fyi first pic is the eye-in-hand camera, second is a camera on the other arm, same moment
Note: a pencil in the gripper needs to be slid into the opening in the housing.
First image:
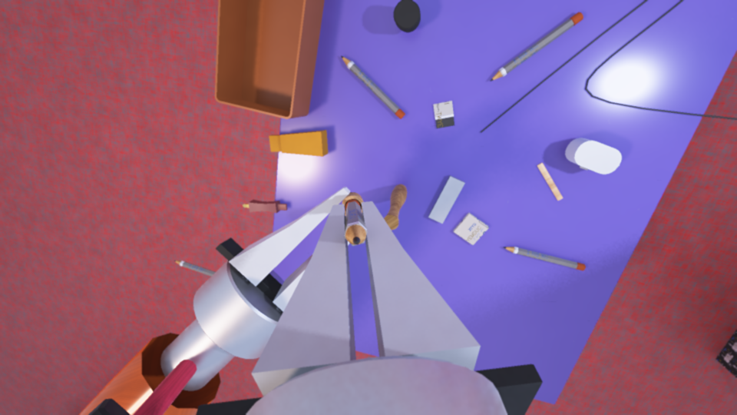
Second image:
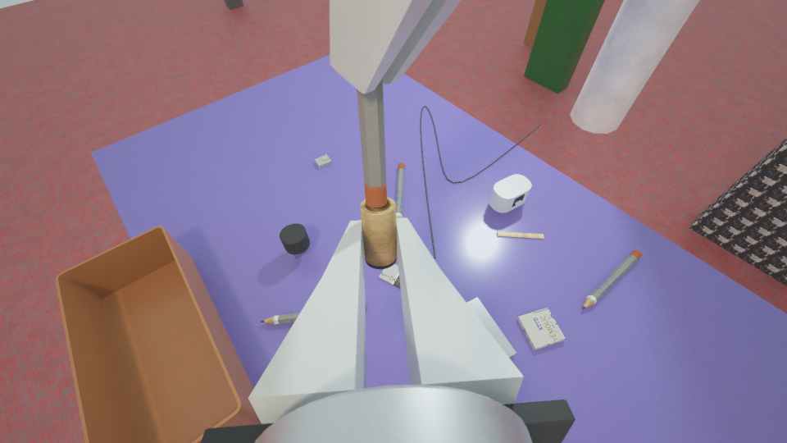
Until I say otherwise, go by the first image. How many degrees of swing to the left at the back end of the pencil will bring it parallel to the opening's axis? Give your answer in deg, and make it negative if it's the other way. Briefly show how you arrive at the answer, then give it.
Leading end at [352, 206]
50 mm back along its center line: [354, 216]
If it were straight, that would be at [353, 216]
The difference has a component of 0.1 px to the right
At about 1.75 px/mm, that's 0.1 / 1.75 = 0.1 mm
Its back end leans asin(0.1 / 50) = 0° that way
Answer: 0

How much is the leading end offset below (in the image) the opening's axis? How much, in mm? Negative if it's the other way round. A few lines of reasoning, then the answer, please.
Leading end at [352, 206], opening at [353, 207]
Gap along the axis ≈ 0.2 mm
Pushed straight in, it lands at [352, 206]
Its miss has a component of 1.0 px toward the top of the picture
Scale that way ≈ 1.37 px/mm
Offset = 1.0 / 1.37 = 0.7 mm
Answer: -0.7
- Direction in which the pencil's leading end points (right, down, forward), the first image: [-0.06, -0.12, 0.99]
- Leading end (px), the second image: [376, 203]
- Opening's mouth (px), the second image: [377, 204]
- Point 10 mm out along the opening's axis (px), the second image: [376, 185]
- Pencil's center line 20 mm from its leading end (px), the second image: [374, 164]
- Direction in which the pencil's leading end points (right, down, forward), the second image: [0.02, 0.81, 0.58]
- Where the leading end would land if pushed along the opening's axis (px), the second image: [376, 203]

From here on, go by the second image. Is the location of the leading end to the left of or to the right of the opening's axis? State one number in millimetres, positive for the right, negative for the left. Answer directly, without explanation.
-0.6

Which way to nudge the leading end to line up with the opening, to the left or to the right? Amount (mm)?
Right, 0.6 mm
